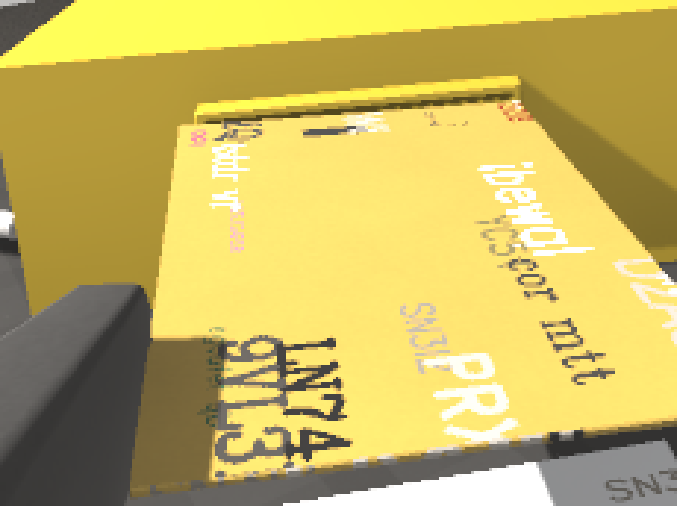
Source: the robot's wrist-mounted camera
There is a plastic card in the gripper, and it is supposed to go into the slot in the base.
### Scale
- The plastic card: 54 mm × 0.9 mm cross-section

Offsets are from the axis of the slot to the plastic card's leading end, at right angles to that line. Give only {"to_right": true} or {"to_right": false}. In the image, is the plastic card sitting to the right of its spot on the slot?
{"to_right": false}
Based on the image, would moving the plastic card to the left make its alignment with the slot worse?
Yes
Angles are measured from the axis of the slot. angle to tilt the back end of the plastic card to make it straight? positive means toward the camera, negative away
-2°
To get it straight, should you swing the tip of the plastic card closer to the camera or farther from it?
closer
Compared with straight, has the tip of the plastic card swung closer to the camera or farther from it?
farther
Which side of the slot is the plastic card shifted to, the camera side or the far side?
The camera side, 5 mm.
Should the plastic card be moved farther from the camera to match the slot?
Yes
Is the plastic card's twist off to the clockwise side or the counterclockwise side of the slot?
clockwise
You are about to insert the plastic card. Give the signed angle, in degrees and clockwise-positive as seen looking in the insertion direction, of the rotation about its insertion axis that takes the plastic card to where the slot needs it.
-4°
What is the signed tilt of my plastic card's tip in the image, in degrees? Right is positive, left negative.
-9°
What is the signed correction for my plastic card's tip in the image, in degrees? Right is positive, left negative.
9°
